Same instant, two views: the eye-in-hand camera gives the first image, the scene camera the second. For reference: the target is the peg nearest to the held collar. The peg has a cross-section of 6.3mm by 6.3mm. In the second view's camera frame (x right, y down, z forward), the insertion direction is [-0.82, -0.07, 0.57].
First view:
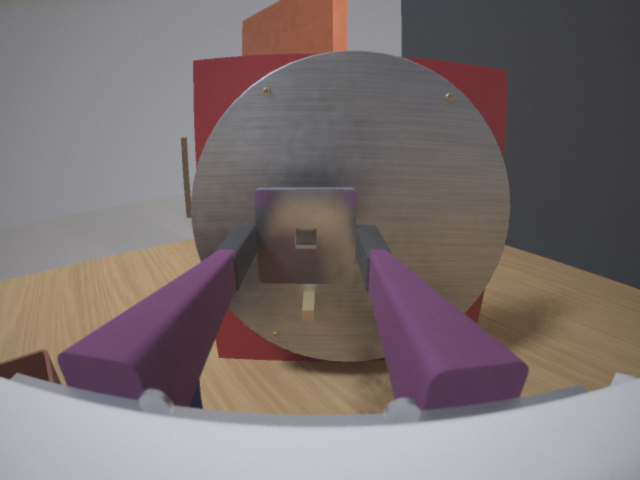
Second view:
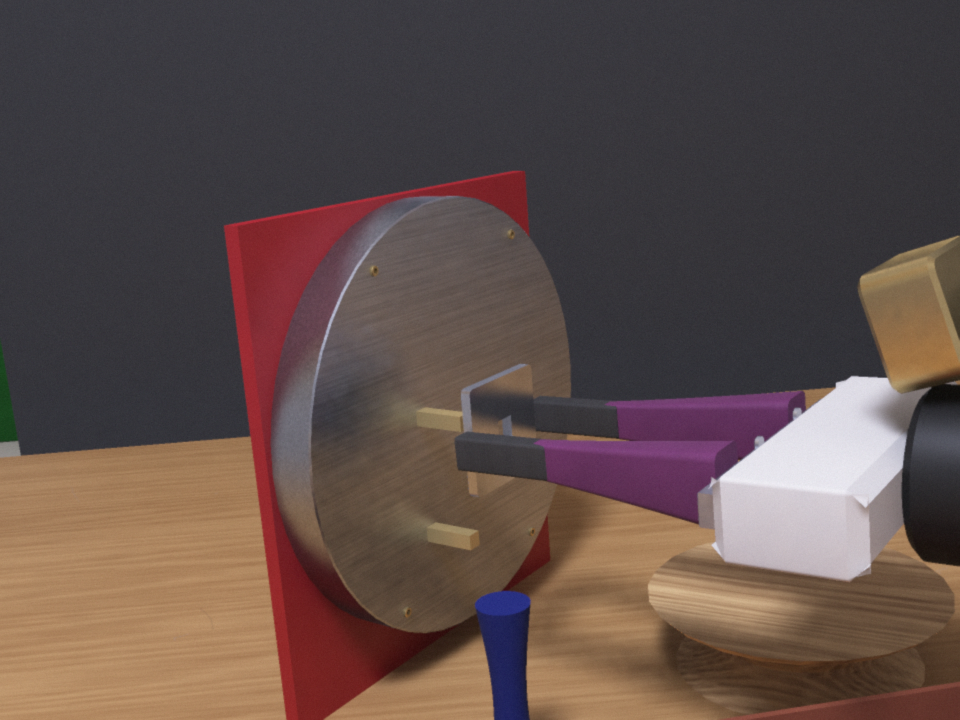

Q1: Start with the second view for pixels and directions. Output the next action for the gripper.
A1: It's lined up and straight, so slide it straight on.
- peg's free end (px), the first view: (307, 224)
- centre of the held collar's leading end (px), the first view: (306, 235)
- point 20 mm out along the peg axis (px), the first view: (305, 237)
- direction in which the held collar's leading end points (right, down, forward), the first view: [0.00, -0.32, 0.95]
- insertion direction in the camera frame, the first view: [0.00, -0.32, 0.95]
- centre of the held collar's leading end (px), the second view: (496, 428)
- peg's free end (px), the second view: (465, 422)
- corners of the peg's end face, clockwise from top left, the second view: (459, 416), (468, 412), (470, 427), (461, 432)
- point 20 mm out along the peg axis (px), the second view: (506, 427)
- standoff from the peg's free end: 14.9 mm
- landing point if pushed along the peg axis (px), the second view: (465, 424)
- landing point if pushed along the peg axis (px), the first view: (307, 225)
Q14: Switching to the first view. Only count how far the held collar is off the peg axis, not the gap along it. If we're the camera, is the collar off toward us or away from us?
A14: away from us
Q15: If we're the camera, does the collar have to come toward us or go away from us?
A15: toward us
